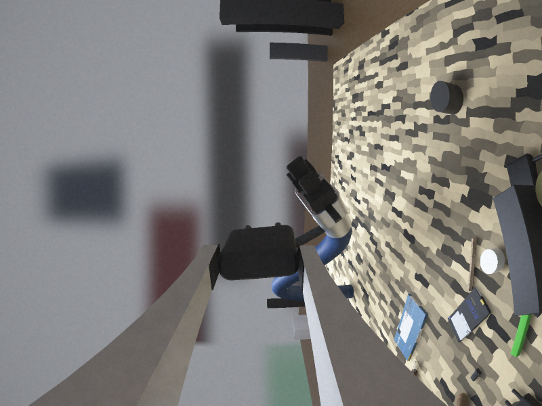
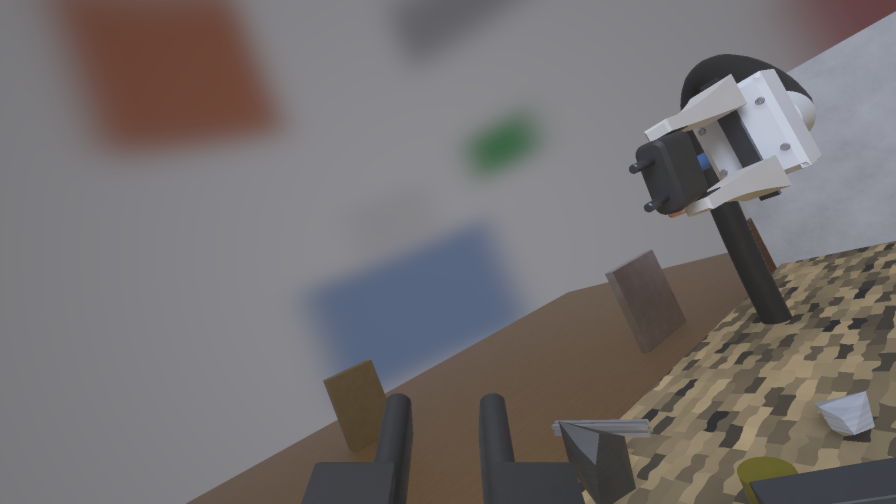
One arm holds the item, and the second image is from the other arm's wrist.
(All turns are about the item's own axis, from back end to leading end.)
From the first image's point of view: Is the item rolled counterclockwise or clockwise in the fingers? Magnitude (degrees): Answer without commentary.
6.6° counterclockwise
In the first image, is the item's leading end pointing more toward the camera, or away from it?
away
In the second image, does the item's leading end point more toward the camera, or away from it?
toward
